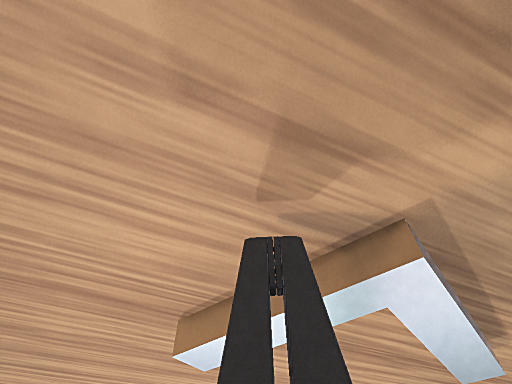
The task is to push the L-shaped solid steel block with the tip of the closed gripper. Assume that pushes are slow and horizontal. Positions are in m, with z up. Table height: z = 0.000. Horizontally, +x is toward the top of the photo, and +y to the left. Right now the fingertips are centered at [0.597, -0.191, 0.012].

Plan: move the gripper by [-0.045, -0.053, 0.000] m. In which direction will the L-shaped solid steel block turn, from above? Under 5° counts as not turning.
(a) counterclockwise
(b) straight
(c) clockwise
c
